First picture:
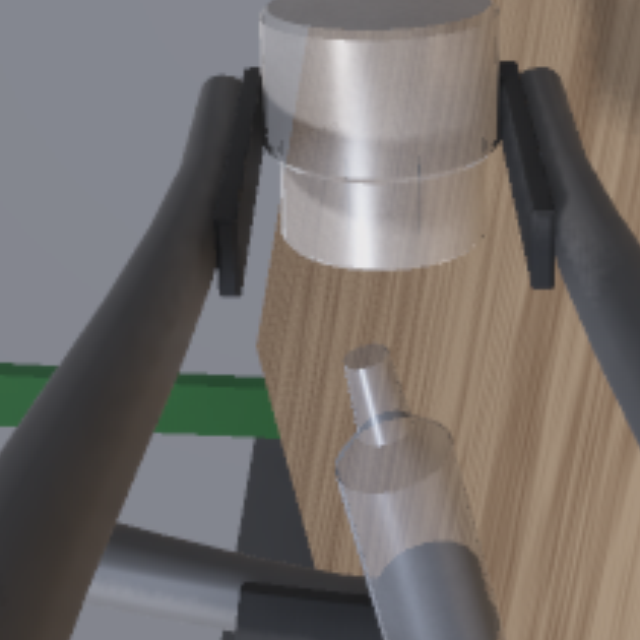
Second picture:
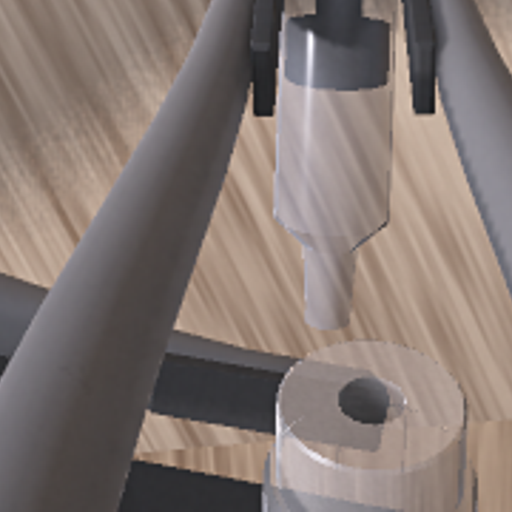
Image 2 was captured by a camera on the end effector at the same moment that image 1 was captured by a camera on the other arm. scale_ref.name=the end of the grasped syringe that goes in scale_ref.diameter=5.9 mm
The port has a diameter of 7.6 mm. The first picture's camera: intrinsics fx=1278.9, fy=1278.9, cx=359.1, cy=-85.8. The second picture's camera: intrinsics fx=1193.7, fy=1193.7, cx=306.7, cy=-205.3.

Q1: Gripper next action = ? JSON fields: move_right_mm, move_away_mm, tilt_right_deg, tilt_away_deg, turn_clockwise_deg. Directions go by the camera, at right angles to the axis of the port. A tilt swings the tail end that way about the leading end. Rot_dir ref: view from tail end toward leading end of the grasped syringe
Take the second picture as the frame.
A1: {"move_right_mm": 5.0, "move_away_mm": 2.4, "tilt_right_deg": -1, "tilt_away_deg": -13, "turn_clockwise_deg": 0}

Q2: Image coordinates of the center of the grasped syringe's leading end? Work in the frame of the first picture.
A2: (365, 356)

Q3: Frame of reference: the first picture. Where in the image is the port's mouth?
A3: (384, 228)

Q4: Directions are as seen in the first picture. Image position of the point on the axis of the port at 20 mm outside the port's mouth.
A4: (389, 407)

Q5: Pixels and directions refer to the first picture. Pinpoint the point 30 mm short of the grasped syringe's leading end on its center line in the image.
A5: (437, 611)

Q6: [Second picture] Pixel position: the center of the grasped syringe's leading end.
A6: (327, 320)

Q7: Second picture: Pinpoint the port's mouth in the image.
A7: (372, 400)

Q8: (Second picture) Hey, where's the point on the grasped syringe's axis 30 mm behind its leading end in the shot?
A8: (337, 40)

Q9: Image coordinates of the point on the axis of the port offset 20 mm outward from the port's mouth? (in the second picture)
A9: (376, 237)

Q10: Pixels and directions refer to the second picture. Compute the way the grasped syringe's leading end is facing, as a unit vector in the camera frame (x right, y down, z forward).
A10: [-0.04, 1.00, -0.02]

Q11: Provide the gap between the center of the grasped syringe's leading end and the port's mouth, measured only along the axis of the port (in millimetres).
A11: 11.4 mm

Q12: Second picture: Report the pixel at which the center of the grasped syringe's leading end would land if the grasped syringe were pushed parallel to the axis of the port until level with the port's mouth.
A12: (326, 413)

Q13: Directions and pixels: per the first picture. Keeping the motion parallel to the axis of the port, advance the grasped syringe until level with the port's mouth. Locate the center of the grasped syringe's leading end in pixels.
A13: (362, 249)
